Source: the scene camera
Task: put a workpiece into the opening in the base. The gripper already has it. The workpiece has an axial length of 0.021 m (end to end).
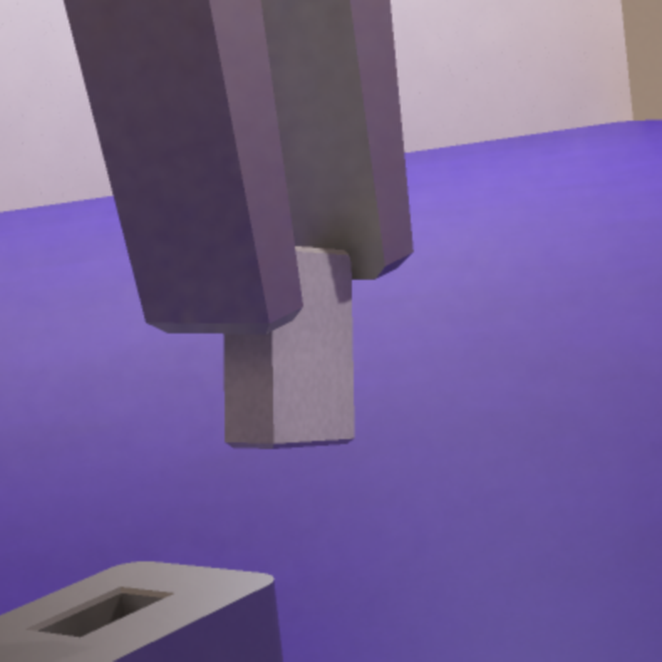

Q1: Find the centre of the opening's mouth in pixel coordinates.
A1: (101, 610)
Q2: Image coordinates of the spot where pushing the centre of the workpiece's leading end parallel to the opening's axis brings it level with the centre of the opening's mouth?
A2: (312, 632)
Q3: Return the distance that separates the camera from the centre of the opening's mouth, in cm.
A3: 21.4 cm
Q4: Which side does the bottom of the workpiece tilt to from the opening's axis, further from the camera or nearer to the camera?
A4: nearer
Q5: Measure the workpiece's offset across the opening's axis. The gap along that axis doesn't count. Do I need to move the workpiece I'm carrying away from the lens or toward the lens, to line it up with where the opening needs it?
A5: I need to move it away from the lens.
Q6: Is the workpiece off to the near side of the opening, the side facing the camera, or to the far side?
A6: near
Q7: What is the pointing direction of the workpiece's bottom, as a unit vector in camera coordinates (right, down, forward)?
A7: [0.01, 1.00, -0.10]
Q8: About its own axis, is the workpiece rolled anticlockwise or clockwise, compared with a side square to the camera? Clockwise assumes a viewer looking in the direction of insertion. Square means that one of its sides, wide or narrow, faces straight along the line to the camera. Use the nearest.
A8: clockwise
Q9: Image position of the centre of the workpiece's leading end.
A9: (290, 445)
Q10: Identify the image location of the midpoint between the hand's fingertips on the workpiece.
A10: (285, 299)
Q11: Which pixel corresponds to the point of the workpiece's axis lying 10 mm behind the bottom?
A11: (289, 349)
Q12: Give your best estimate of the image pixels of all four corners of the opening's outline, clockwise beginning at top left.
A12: (31, 628), (120, 588), (168, 593), (79, 635)
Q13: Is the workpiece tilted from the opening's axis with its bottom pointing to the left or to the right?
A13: left
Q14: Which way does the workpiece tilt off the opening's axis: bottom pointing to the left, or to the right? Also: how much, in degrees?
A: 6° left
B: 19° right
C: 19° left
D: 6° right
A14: A
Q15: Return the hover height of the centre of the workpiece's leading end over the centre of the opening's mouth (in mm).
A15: 20 mm
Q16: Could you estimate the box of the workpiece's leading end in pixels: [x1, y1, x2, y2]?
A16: [232, 442, 347, 449]
